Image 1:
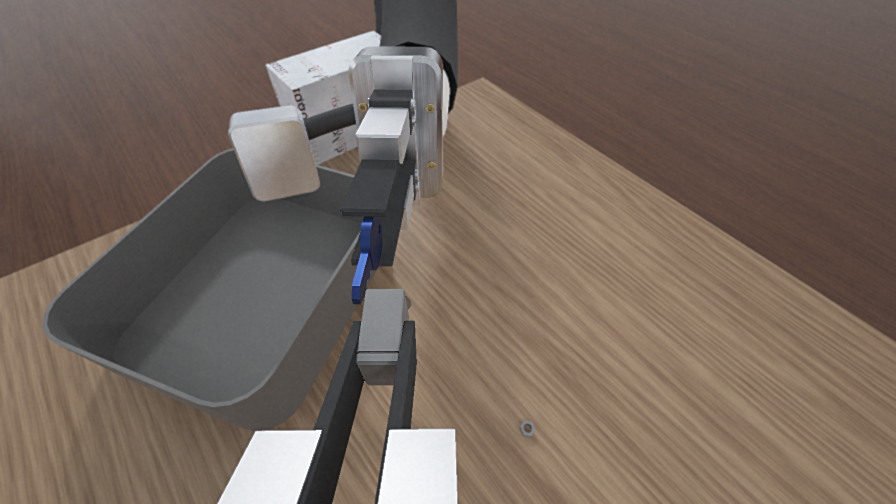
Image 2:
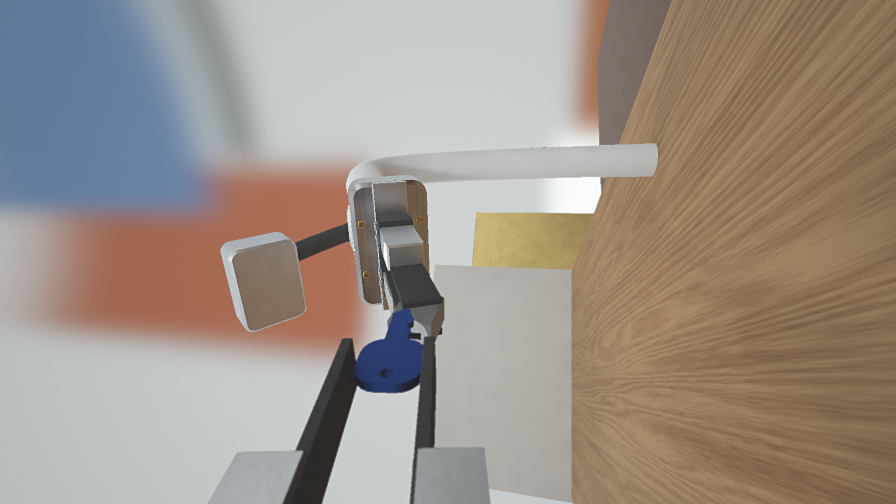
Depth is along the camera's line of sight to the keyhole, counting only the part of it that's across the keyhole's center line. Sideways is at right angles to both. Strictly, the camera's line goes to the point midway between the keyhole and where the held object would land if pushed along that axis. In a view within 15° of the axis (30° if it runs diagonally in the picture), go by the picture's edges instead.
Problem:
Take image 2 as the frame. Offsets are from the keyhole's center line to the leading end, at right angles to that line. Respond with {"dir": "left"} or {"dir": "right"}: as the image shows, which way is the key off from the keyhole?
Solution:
{"dir": "left"}

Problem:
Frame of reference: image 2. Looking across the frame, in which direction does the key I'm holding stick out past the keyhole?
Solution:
To the left.

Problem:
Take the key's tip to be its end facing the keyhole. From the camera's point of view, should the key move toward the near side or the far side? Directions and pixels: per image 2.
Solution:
Toward the far side.

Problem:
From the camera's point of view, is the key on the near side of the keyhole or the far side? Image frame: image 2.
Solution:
The near side.

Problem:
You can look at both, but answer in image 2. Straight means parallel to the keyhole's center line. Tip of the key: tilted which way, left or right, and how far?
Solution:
8.1° to the left

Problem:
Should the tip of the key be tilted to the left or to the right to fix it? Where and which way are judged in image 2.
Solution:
The tip should be tilted to the right.
